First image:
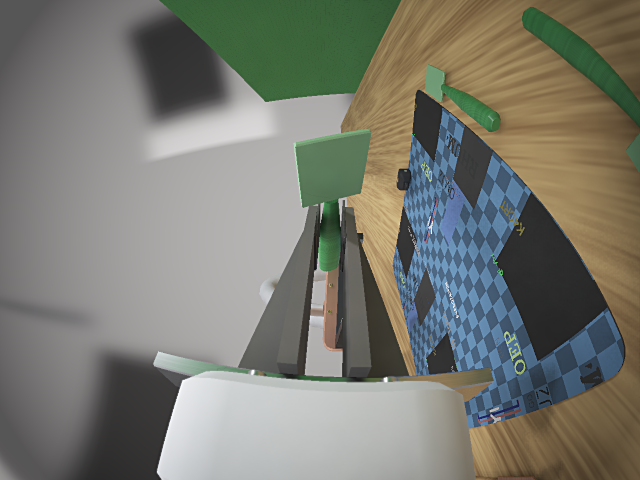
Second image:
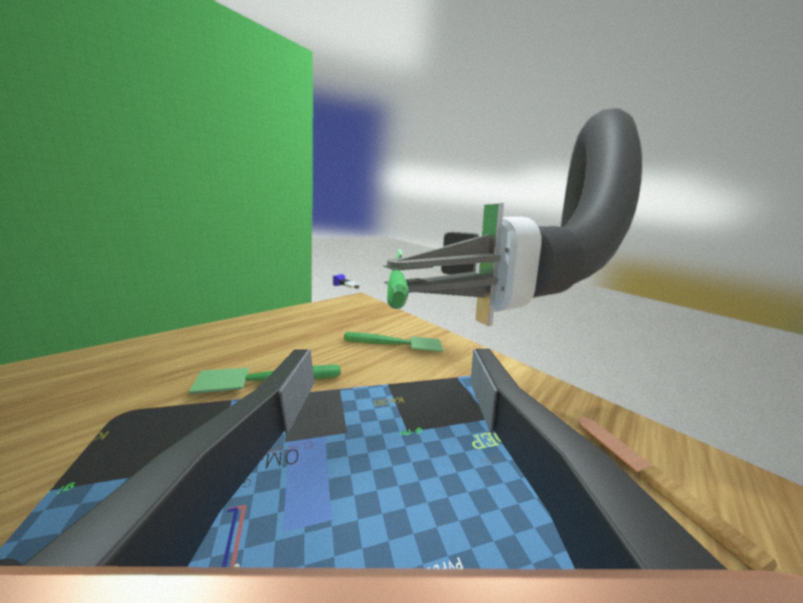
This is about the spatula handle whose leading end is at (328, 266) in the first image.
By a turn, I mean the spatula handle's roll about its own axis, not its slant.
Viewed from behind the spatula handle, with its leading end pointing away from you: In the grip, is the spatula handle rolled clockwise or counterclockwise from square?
counterclockwise
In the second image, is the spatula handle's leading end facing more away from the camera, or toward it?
toward
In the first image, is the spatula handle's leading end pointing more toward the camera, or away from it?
away
